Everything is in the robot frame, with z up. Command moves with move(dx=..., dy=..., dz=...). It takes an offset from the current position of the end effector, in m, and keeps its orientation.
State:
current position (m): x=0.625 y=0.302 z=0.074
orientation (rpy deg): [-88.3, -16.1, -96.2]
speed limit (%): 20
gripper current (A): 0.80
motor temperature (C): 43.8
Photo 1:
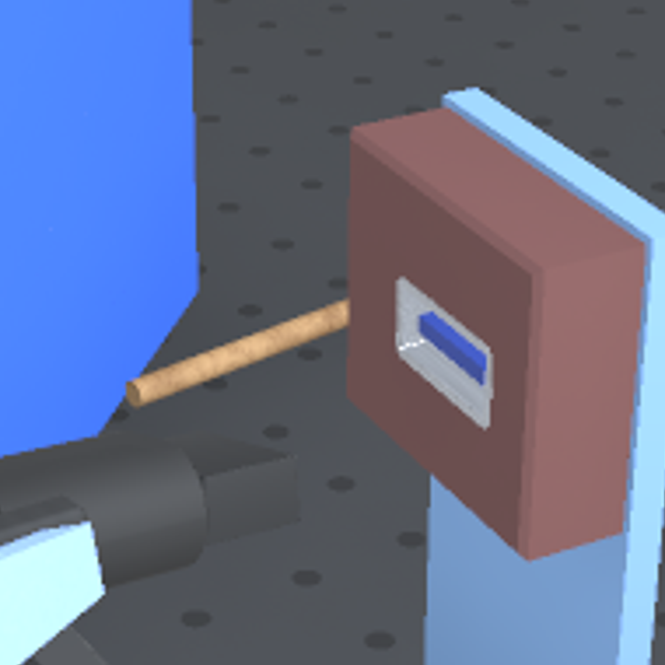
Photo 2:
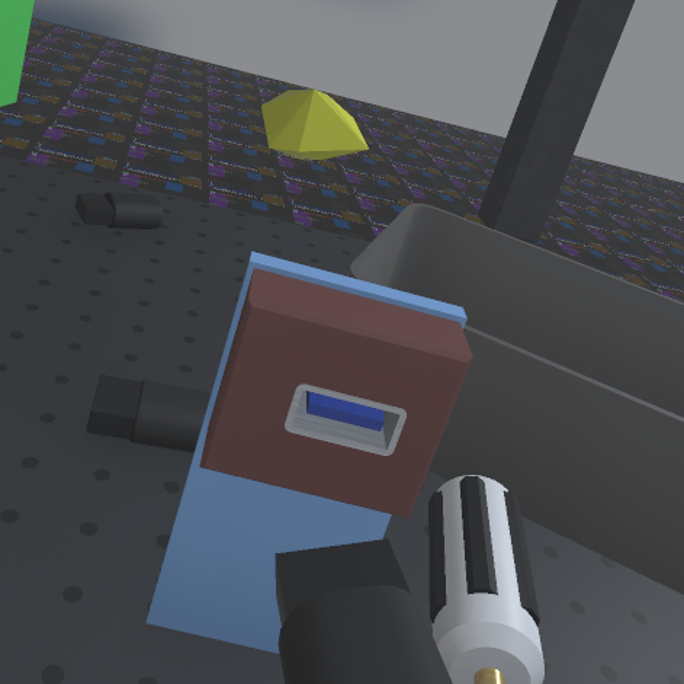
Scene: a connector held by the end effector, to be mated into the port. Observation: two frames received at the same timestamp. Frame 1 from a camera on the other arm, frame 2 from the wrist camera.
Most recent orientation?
[-88.3, -16.1, -96.2]
